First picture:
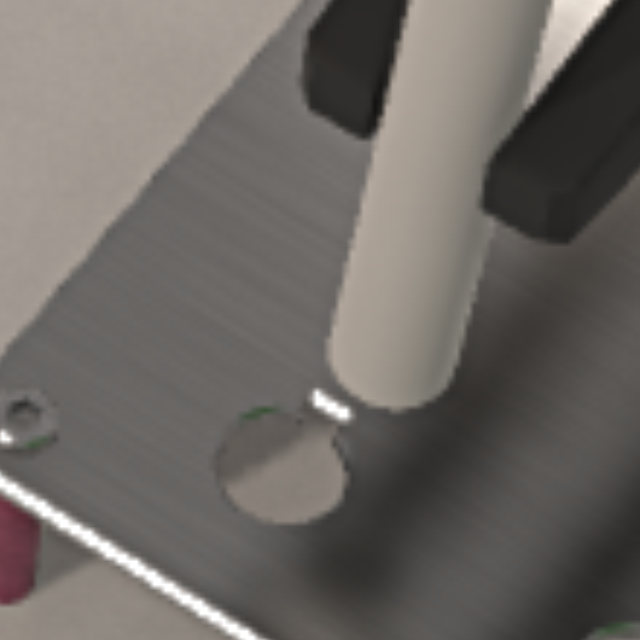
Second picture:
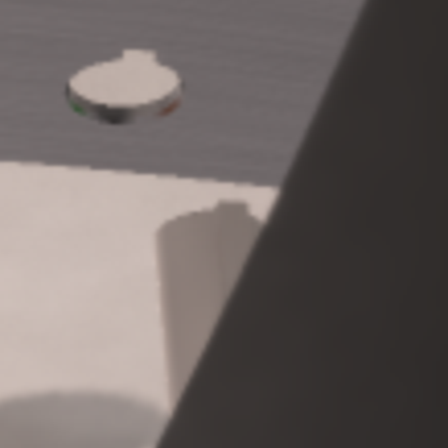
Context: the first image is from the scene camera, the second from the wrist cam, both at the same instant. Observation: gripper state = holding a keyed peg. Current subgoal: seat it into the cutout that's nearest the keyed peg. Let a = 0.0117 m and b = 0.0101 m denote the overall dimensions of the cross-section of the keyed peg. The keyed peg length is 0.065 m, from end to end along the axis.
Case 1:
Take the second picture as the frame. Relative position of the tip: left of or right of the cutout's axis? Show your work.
Tip at (210, 235), cutout at (125, 93)
Gap along the axis ≈ 16.4 mm
Pushed straight in, it lands at (196, 74)
Its miss has a component of 72.3 px right
Scale that way ≈ 10.85 px/mm
Offset = 72.3 / 10.85 = 6.7 mm
=> right

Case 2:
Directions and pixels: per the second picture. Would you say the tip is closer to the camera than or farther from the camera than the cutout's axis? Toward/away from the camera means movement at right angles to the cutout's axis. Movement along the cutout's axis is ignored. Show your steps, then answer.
The second picture: tip at (210, 235), cutout at (125, 93)
The first picture: tip at (391, 355), cutout at (282, 465)
Let g be the gap along the axis, d the offset away from the second picture's camera, and s the offset to the right in the second picture
s ≈ 6.7 mm
In the second picture it looks 12.5 mm out along the axis: 0.85 g + 0.52 d - 0.01 s = 12.5
In the first picture it looks 10.0 mm out along the axis: 0.53 g - 0.84 d - 0.12 s = 10.0
Solving: g = 16.3 mm, d = -2.5 mm
=> closer

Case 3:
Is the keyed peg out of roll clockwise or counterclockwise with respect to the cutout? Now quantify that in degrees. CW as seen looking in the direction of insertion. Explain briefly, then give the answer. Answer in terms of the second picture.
Across its tip, its midline runs from (155, 231) to (264, 239)
Matched to the cutout, that would run from (155, 231) to (264, 239)
So it's rolled about 0°
=> 0°
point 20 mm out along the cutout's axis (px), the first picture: (306, 332)
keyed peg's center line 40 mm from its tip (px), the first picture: (462, 76)
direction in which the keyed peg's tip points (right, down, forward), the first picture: [-0.06, 0.51, 0.86]
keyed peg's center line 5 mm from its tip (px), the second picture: (216, 287)
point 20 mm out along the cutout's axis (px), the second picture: (138, 288)
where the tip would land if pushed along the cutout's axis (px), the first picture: (370, 463)
